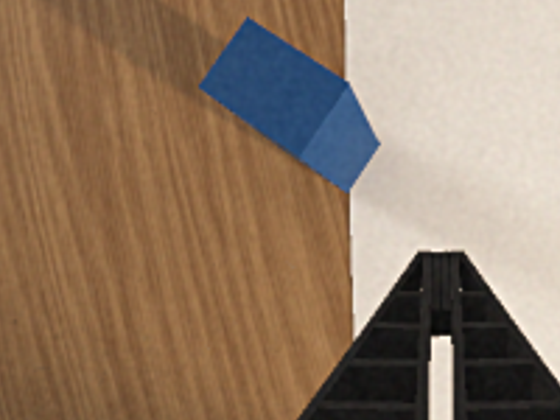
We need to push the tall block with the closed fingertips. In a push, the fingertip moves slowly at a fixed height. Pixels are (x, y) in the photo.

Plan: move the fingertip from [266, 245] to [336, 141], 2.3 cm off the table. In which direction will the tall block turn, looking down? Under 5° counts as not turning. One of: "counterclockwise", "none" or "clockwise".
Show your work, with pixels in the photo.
In the photo, it goes mostly up.
The center of mass is at [305, 121]. Projected to the push's height, it's at [321, 137].
The push's line passes right of the center of mass.
Pushing up, right of the center of mass, turns it counterclockwise.
Answer: counterclockwise
